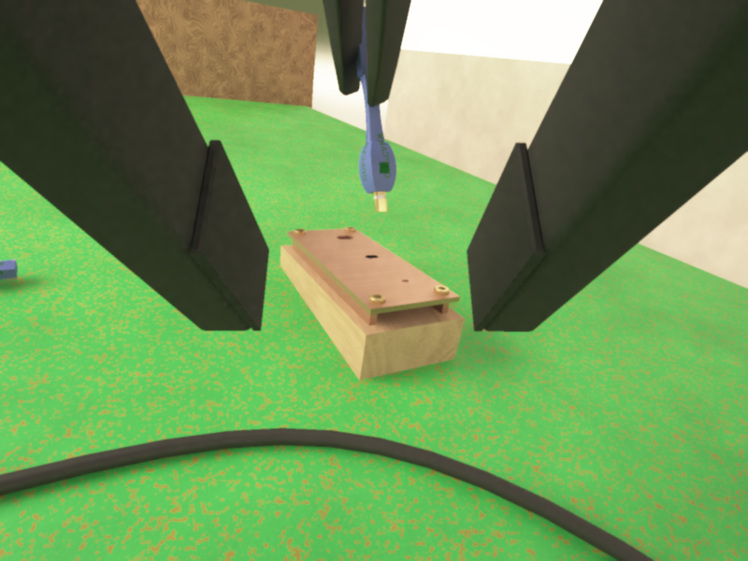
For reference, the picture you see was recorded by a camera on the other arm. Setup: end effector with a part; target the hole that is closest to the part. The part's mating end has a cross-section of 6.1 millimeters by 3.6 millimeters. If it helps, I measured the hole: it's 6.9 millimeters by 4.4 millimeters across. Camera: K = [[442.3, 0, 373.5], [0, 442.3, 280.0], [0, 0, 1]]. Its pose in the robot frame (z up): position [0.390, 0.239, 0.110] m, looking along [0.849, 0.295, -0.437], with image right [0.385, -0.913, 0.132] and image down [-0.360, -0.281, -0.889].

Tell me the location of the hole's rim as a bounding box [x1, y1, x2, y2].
[365, 255, 378, 258]

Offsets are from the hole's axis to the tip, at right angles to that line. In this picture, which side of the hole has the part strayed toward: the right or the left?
It has strayed toward the right.

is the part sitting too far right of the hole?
yes

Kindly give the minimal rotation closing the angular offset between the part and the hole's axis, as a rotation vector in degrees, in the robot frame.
[16, -13, 0]

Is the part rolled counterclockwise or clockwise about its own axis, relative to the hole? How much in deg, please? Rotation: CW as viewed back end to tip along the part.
Unclear from this view: probably between 21 degrees clockwise and 14 degrees counterclockwise. I'd look again from closer, or from another side.

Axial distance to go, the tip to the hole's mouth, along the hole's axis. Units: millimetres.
23.3 mm

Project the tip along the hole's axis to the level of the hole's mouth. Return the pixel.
(376, 259)

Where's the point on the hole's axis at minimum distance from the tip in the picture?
(376, 209)

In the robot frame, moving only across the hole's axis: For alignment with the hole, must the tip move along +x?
Yes

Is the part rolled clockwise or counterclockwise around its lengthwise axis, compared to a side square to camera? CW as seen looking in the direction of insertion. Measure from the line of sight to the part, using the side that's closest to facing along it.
Counterclockwise

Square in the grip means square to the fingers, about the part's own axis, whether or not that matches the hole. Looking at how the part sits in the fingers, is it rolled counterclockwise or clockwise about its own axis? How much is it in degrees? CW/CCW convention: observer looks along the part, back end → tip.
Can't tell exactly from this view: somewhere between 32 degrees clockwise and 4 degrees counterclockwise. A closer look or another angle would help.

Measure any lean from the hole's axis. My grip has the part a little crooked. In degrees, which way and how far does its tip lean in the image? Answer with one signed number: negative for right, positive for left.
-10°

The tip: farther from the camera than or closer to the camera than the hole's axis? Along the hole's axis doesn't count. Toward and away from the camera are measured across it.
Closer

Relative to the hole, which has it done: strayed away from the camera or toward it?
toward

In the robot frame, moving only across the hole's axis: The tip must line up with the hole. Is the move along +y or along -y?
+y

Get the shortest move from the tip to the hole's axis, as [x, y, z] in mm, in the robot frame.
[2.0, 3.1, -0.3]

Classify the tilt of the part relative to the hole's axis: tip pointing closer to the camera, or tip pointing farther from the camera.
Closer

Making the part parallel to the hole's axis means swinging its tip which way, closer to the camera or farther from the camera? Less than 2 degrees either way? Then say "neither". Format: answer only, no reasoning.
Farther
